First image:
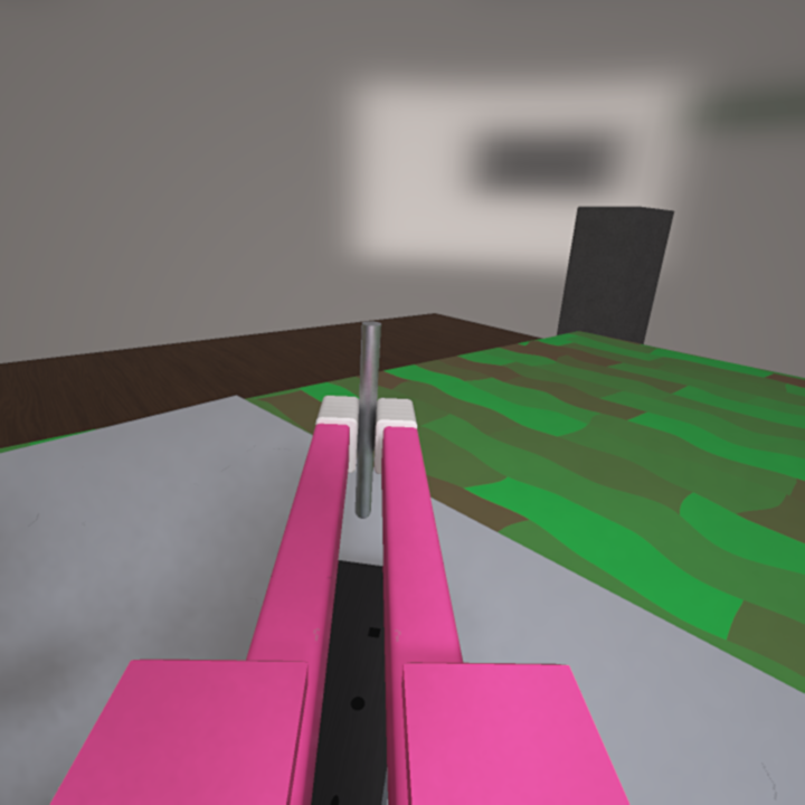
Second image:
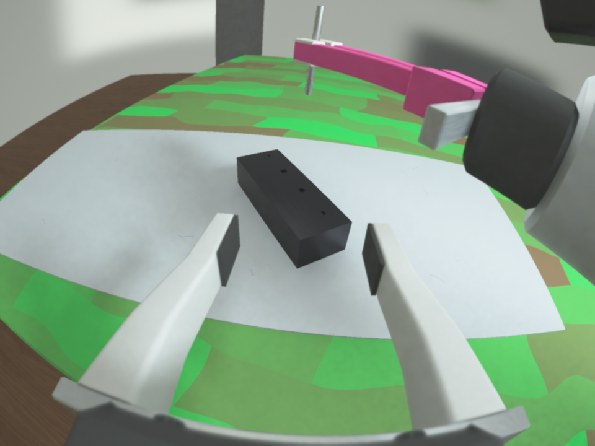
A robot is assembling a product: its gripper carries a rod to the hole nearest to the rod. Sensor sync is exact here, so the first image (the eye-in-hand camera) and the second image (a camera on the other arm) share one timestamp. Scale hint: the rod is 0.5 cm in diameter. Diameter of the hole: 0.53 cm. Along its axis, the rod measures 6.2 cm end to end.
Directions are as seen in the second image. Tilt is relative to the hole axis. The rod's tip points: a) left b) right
a
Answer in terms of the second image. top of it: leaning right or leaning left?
right
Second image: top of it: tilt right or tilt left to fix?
left
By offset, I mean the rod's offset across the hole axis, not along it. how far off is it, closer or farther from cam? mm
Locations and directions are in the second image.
farther, 3 mm
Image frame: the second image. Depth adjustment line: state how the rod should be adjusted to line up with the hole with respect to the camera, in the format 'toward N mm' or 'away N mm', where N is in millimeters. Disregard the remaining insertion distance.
toward 3 mm
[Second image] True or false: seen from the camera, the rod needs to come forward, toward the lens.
True
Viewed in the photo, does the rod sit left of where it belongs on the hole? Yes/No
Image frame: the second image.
Yes
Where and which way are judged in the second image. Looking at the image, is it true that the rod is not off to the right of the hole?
Yes
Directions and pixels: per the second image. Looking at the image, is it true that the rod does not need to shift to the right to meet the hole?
No
